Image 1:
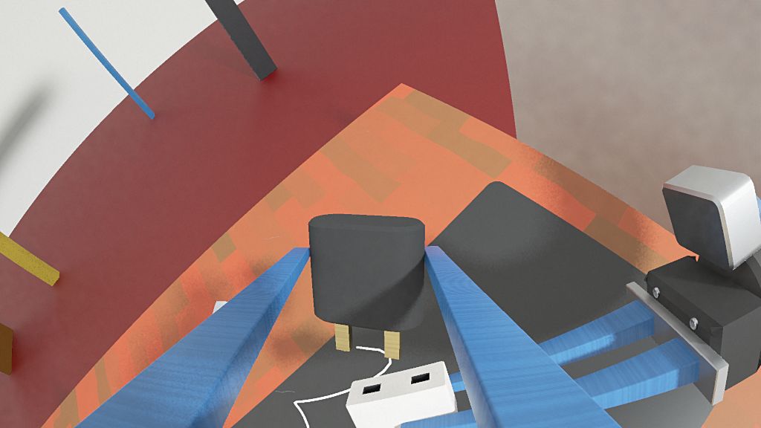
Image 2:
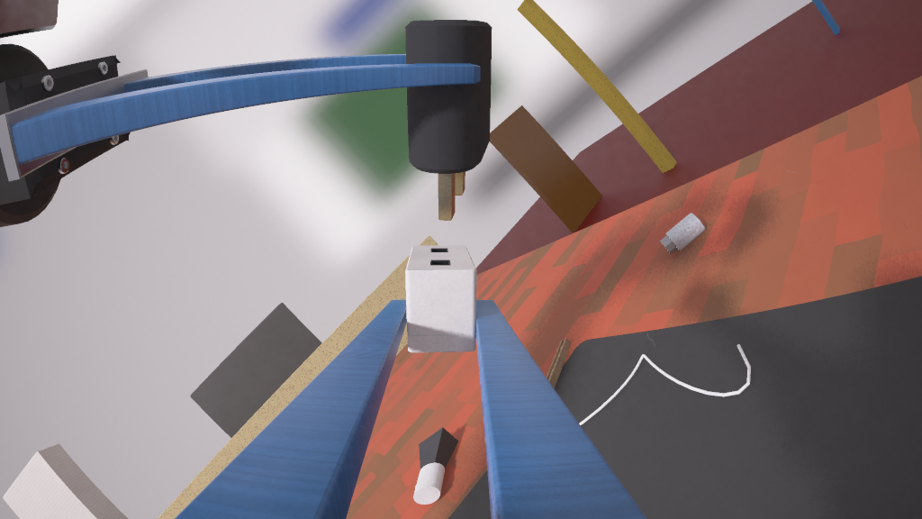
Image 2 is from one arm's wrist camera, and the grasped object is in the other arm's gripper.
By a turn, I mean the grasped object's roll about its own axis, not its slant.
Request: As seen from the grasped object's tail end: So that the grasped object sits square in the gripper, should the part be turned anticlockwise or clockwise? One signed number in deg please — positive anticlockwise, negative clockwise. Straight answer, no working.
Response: 17

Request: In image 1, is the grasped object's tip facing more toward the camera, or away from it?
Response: Away

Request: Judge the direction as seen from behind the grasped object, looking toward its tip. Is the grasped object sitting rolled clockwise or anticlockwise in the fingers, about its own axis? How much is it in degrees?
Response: Clockwise, 17 degrees

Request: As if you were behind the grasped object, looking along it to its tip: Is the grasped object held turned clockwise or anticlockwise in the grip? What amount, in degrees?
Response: Clockwise, 17 degrees
